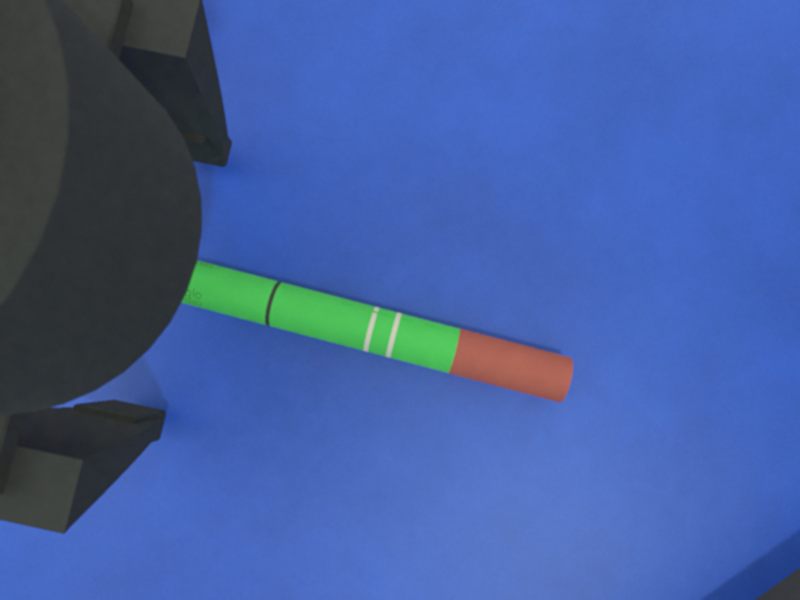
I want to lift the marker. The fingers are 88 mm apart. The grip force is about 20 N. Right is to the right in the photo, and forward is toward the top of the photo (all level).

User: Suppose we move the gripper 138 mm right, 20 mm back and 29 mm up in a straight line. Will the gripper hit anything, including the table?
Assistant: No.
